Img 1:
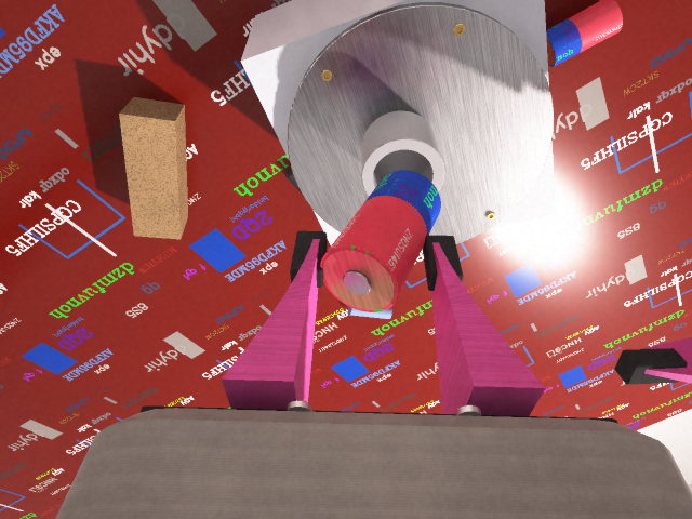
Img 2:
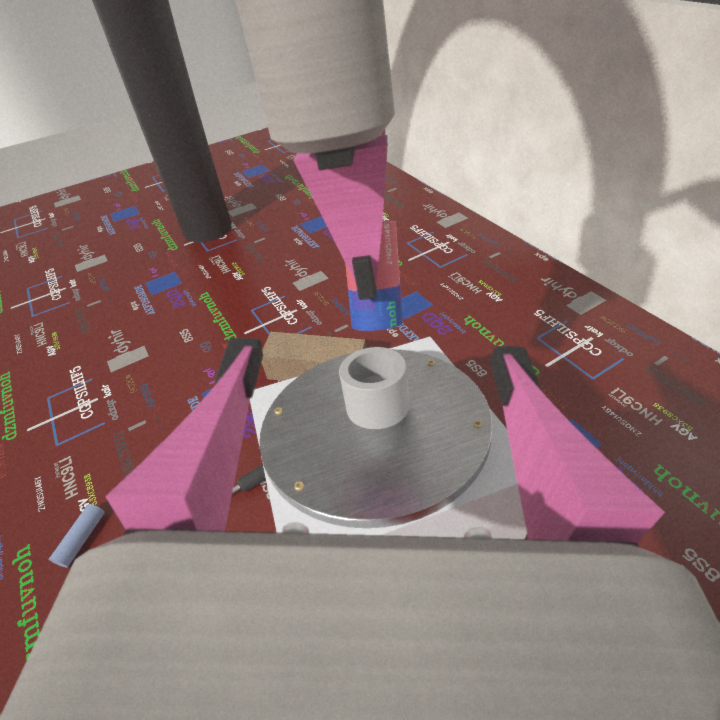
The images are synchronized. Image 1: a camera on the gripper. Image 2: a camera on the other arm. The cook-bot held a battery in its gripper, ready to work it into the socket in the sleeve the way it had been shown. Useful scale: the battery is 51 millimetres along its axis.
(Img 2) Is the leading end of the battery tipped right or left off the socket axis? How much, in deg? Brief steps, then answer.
Leading end at [377, 325]
10 mm back along its center line: [375, 305]
If it were straight, that would be at [375, 308]
The difference has a component of 0.9 px right
At about 2.01 px/mm, that's 0.9 / 2.01 = 0.4 mm
Its tail end leans asin(0.4 / 10) = 2° that way, so its leading end points left
Answer: Left, 2 deg
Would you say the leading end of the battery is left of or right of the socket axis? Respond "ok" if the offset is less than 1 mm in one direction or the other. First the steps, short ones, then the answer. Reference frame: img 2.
Leading end at [377, 325], socket at [372, 367]
Gap along the axis ≈ 26.6 mm
Pushed straight in, it lands at [382, 366]
Its miss has a component of 9.9 px right
Scale that way ≈ 1.84 px/mm
Offset = 9.9 / 1.84 = 5.4 mm
Answer: Right
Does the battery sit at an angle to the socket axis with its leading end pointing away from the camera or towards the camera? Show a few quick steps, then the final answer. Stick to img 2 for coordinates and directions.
Leading end at [377, 325]
10 mm back along its center line: [375, 305]
If it were straight, that would be at [375, 308]
The difference has a component of 3.9 px away from the camera
At about 1.05 px/mm, that's 3.9 / 1.05 = 3.7 mm
Its tail end leans asin(3.7 / 10) = 22° that way, so its leading end points towards the camera
Answer: Towards
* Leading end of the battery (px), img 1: [408, 200]
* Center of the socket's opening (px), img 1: [403, 177]
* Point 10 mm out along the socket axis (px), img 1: [404, 189]
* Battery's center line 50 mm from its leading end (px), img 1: [357, 281]
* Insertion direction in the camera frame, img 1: [0.01, -0.64, 0.77]
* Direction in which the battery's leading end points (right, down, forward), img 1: [0.39, -0.58, 0.72]
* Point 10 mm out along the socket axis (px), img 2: [370, 352]
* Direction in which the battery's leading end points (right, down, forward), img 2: [0.09, 0.96, 0.27]
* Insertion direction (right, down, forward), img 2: [0.13, 0.78, 0.61]
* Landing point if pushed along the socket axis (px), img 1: [403, 166]
